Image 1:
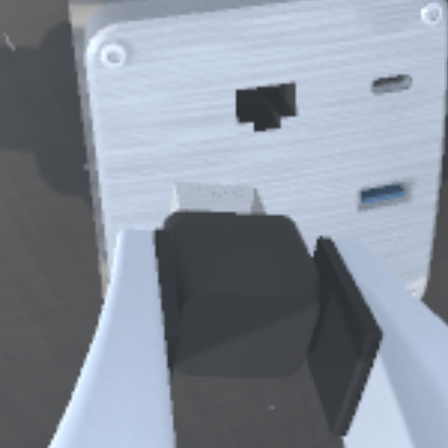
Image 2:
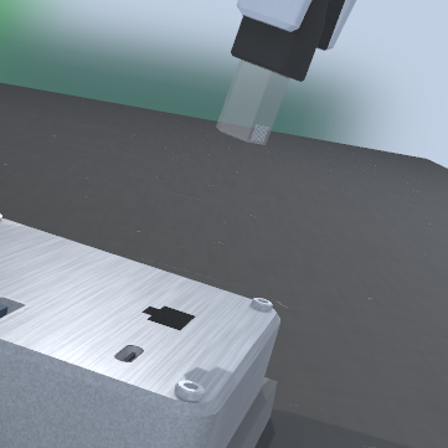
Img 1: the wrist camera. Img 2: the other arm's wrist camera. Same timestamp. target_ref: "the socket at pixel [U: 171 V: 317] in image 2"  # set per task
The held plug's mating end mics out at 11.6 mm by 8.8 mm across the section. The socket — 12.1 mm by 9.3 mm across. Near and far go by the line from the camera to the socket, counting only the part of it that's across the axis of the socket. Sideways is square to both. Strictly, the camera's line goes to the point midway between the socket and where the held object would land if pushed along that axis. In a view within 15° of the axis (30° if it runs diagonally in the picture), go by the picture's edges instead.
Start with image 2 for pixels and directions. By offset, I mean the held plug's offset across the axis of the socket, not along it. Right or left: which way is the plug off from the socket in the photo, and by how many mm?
Right, 4.5 mm
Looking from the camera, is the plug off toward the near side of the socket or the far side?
Far side
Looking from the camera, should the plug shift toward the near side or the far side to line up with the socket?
Near side
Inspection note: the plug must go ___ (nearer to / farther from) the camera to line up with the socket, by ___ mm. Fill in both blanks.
Nearer to, 16.5 mm
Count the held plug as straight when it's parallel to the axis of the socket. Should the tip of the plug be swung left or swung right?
It should be swung right.
